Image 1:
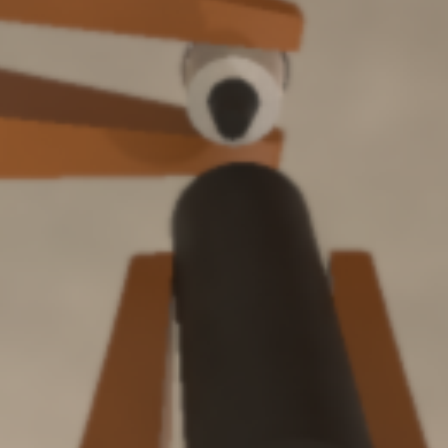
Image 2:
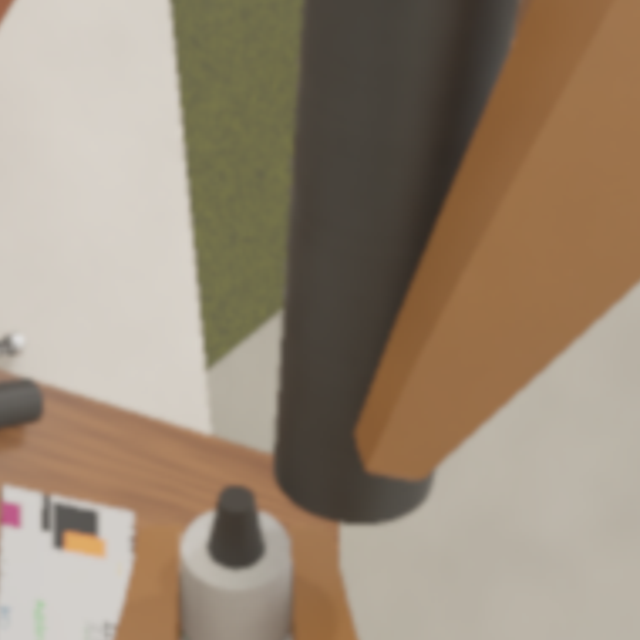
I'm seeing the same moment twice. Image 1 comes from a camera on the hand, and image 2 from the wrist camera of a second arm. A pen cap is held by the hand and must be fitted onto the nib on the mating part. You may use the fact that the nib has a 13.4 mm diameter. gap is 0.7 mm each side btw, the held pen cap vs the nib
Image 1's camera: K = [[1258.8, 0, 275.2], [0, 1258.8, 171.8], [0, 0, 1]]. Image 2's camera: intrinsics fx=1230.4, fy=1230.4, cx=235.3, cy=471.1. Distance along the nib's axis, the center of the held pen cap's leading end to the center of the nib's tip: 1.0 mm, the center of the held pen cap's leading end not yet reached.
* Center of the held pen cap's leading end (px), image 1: [240, 223]
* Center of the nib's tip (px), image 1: [232, 125]
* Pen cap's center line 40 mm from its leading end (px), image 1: [272, 417]
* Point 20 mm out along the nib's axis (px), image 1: [228, 193]
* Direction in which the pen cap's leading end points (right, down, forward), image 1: [-0.10, -0.43, 0.89]
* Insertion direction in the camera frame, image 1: [-0.01, -0.40, 0.92]
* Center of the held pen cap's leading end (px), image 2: [352, 472]
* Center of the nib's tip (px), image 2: [236, 498]
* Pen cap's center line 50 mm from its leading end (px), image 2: [409, 7]
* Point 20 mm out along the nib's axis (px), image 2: [237, 355]
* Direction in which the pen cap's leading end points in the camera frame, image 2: [-0.03, 0.76, 0.65]
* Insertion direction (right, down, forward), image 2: [-0.01, 0.69, 0.72]
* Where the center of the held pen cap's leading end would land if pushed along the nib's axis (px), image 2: [351, 479]
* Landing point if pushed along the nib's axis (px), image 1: [240, 220]

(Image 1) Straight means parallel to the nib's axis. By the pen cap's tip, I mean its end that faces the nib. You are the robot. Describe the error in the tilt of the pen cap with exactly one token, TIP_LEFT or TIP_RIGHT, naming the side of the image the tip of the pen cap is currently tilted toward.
TIP_LEFT

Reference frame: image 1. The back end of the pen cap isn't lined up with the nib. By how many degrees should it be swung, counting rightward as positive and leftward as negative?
-5°

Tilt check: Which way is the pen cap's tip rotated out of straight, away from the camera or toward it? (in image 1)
The tip is rotated 2° toward the camera.

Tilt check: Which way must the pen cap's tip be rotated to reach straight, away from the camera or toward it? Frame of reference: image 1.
The tip must be rotated 2° away from the camera.

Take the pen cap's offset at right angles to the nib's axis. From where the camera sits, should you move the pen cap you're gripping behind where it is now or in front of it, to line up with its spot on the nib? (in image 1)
In front

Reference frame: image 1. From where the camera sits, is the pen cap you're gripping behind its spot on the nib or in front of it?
Behind

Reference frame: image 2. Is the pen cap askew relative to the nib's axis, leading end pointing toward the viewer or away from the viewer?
Toward
